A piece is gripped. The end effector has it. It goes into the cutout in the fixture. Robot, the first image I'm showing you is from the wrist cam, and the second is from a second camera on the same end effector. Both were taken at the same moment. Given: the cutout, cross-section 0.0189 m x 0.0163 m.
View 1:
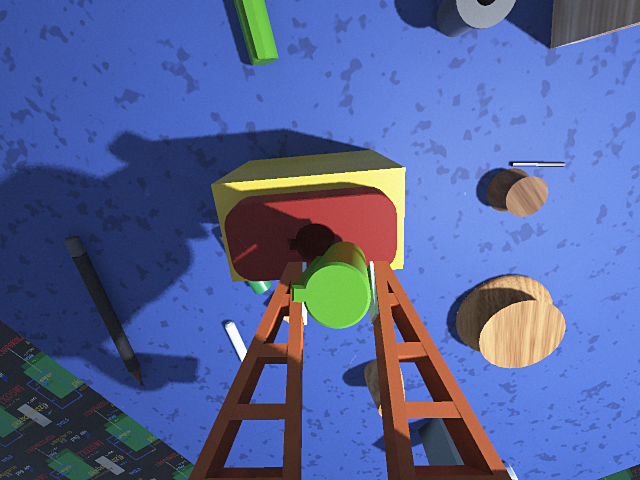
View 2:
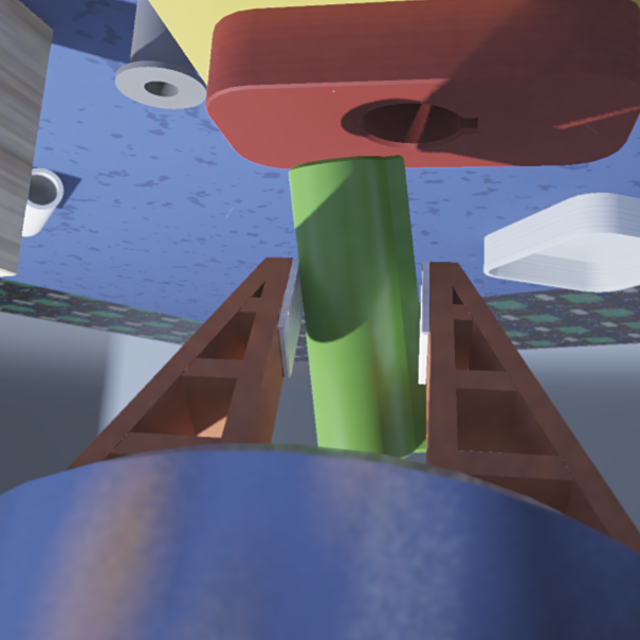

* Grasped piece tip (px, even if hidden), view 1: [344, 261]
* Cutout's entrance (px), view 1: [315, 243]
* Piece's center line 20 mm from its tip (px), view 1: [341, 272]
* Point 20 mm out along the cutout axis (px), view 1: [314, 266]
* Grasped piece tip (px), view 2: [337, 162]
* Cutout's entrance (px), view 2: [411, 127]
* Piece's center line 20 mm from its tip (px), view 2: [351, 289]
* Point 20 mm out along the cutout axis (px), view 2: [407, 245]
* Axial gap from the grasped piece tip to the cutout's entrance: 8.0 mm
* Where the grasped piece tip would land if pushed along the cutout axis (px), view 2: [340, 115]
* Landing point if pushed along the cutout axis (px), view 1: [342, 252]
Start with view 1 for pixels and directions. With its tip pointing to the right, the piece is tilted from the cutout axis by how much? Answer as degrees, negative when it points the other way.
6
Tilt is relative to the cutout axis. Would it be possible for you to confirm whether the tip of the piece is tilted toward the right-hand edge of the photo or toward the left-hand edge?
It is tilted toward the right-hand edge.
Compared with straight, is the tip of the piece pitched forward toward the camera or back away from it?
The tip is pitched back away from the camera.
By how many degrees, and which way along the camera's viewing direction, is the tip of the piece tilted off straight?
17° away from the camera
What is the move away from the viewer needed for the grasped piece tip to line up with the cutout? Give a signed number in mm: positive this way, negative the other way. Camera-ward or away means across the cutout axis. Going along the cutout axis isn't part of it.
-5.4
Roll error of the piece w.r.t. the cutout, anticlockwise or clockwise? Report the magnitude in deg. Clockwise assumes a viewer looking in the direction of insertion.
4 degrees clockwise
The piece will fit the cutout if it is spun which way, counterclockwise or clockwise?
counterclockwise
